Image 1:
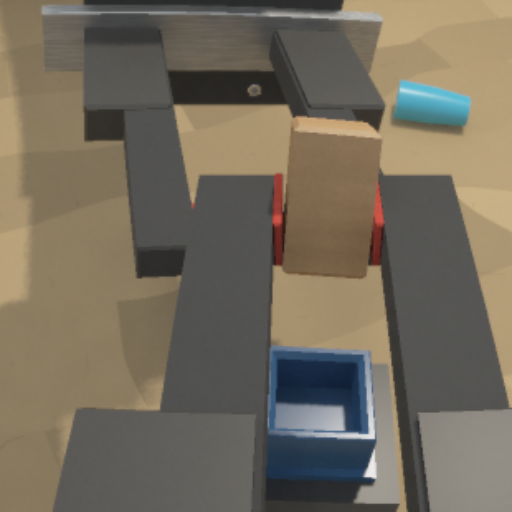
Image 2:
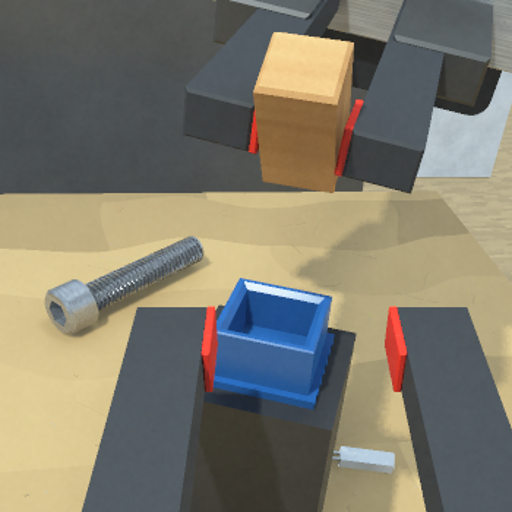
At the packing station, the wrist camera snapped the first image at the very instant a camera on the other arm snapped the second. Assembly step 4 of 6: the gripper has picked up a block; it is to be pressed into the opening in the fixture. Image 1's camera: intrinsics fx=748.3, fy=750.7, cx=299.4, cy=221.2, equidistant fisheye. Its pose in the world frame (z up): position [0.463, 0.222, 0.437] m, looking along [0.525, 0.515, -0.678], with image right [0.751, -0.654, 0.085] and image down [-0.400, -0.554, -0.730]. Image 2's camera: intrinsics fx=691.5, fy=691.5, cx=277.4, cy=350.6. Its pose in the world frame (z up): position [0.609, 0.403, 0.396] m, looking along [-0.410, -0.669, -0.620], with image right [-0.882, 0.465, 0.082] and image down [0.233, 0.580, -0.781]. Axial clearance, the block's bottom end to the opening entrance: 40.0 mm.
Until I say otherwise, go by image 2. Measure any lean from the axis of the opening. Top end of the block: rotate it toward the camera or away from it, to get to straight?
Away
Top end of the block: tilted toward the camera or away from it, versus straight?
Toward
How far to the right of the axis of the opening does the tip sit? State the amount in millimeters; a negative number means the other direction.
3.5
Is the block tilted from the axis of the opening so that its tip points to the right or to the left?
Right
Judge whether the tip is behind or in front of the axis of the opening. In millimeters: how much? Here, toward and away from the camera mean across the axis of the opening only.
1.2 mm in front
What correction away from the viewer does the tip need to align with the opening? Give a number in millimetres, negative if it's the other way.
1.2
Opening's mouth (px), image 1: [318, 390]
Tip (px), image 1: [321, 264]
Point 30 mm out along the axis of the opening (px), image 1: [334, 303]
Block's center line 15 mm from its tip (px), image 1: [329, 184]
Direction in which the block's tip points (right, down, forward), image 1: [-0.09, 0.96, 0.25]
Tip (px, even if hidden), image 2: [306, 161]
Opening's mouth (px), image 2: [274, 312]
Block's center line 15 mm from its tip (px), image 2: [305, 109]
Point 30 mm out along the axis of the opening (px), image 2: [285, 201]
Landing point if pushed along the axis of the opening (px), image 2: [288, 316]
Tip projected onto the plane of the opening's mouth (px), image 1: [302, 388]
